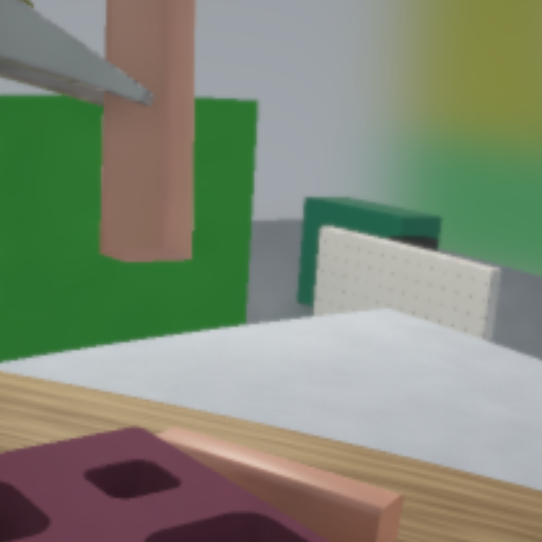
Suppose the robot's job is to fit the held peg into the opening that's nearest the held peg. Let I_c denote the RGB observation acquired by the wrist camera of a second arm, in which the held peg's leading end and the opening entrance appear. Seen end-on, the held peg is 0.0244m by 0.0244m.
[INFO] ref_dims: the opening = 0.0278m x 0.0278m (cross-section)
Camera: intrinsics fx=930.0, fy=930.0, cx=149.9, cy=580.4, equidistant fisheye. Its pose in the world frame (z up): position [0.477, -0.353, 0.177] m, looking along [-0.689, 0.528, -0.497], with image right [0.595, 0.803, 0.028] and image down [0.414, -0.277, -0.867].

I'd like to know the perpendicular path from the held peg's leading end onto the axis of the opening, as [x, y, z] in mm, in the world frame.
[-4.7, -0.2, 0.0]
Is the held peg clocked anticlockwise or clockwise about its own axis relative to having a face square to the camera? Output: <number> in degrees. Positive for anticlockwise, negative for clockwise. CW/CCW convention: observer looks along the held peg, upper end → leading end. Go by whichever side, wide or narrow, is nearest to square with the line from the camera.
-23
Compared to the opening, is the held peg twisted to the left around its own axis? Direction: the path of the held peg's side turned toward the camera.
No
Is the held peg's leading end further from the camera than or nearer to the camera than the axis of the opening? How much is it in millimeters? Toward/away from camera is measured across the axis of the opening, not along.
Can't tell exactly from this view: probably between 7.0 mm nearer and 3.0 mm further. A closer look or another angle would help.
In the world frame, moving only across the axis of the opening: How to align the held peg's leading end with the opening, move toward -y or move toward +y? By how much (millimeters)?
-y, 0.2 mm
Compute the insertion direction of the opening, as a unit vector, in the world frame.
[0.00, 0.00, -1.00]
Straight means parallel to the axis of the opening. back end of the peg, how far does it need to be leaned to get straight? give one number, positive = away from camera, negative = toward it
-19°
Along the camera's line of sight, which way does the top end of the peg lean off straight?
Away from the camera
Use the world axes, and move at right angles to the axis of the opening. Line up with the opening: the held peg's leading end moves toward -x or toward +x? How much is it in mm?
-x, 4.7 mm
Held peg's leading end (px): (146, 255)
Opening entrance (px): (131, 477)
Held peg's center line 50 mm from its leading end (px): (149, 106)
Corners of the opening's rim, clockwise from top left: (78, 471), (145, 457), (187, 484), (117, 500)
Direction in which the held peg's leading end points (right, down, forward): [-0.02, 0.98, 0.19]
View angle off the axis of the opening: 66 degrees
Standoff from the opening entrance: 79.0 mm
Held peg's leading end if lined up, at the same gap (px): (137, 253)
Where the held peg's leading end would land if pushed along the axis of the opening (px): (140, 482)
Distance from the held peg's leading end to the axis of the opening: 4.8 mm
